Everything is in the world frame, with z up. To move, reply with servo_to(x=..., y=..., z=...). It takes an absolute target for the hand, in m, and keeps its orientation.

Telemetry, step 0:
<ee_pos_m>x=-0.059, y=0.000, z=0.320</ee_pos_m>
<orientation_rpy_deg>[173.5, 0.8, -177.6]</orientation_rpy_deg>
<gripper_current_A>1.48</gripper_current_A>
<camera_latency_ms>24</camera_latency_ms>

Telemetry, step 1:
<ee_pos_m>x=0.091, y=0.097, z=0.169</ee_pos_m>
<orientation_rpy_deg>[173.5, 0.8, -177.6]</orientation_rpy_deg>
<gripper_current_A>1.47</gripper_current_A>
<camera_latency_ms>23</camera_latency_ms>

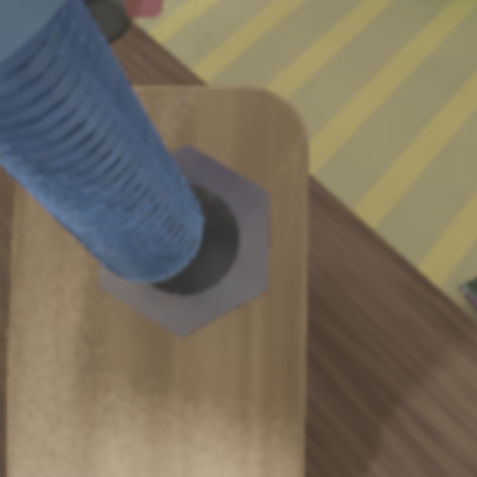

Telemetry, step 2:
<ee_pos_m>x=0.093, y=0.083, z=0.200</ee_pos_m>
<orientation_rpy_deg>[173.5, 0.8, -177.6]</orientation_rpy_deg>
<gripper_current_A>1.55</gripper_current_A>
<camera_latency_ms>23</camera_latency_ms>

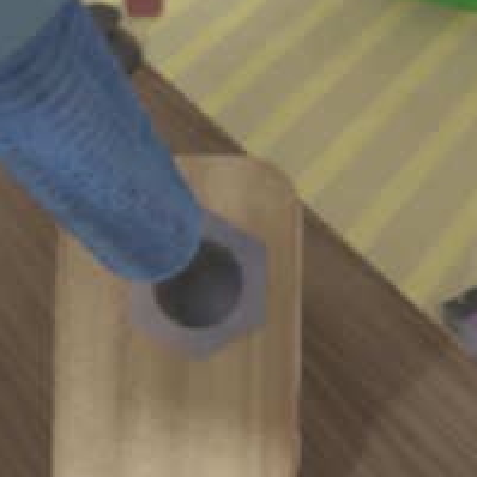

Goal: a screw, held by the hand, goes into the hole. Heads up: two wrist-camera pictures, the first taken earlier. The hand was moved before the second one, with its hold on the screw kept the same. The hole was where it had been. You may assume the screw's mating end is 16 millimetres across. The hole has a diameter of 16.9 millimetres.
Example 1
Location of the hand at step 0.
x=-0.059, y=0.000, z=0.320
